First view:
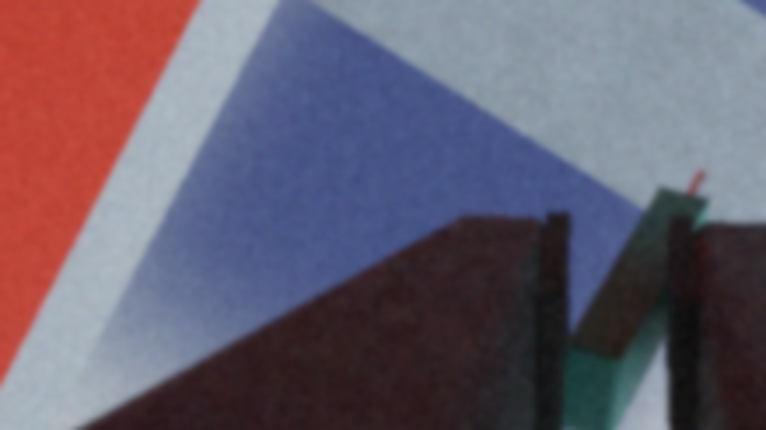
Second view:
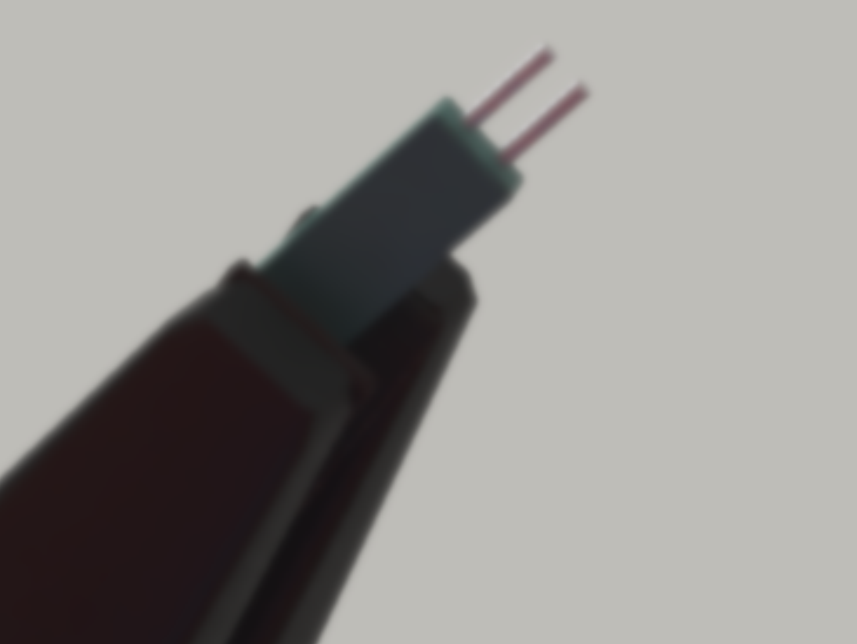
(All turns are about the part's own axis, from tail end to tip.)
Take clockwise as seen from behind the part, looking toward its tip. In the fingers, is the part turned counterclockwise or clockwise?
Clockwise
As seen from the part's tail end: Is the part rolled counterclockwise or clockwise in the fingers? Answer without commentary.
Clockwise
